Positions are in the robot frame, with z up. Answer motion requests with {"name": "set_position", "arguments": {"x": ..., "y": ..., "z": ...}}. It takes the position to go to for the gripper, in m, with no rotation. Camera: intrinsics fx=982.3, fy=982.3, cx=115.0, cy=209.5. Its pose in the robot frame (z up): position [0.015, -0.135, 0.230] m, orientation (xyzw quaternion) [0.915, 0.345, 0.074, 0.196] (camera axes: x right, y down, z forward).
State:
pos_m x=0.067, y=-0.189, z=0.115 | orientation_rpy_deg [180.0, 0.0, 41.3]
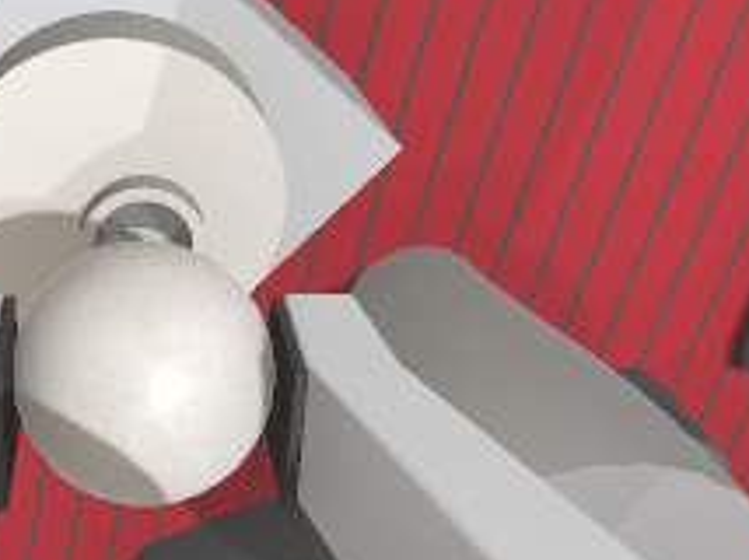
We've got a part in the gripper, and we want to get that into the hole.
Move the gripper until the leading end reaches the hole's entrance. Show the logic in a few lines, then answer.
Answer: Now at x=0.067, y=-0.189, z=0.115
Move by x=0.000, y=0.002, z=-0.005
x: 0.067 + 0.000 = 0.067
y: -0.189 + 0.002 = -0.187
z: 0.115 - 0.005 = 0.110
Answer: {"name": "set_position", "arguments": {"x": 0.067, "y": -0.187, "z": 0.110}}
